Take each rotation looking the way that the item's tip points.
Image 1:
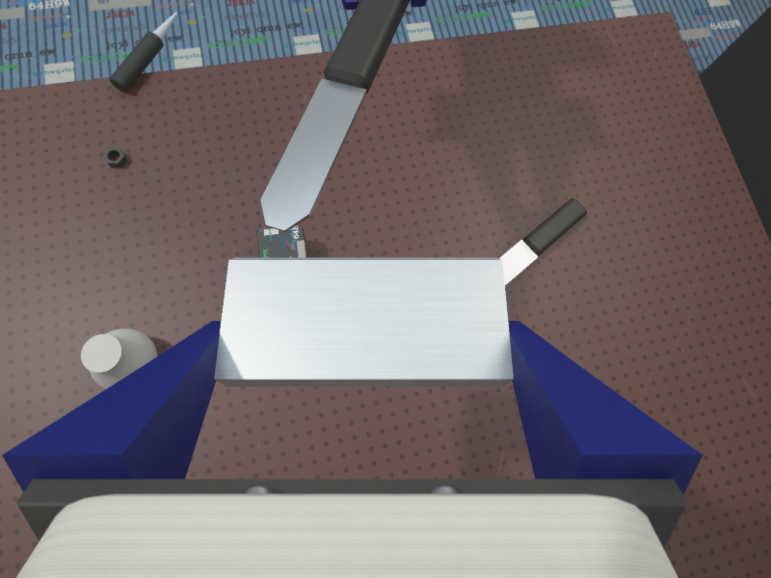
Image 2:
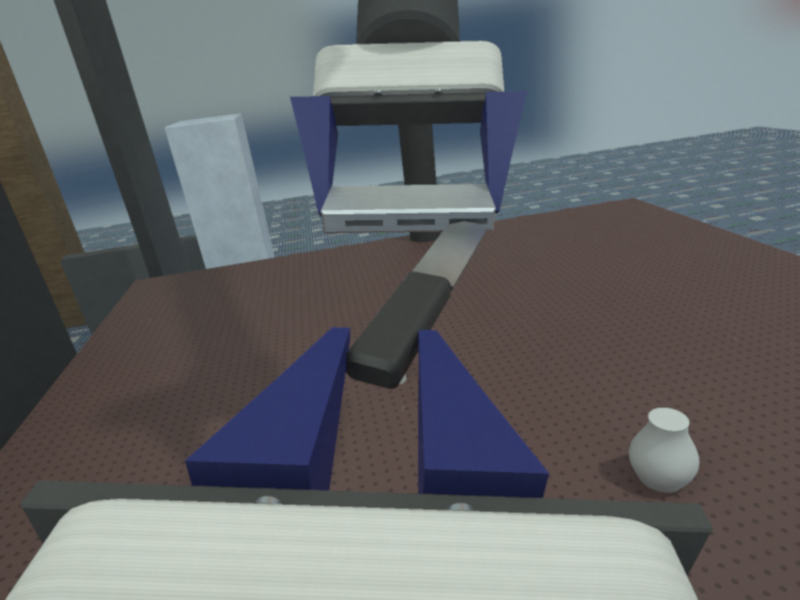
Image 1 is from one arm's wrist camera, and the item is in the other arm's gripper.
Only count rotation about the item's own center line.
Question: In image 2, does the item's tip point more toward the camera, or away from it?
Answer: Away

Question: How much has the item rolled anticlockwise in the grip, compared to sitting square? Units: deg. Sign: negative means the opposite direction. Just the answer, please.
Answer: 0
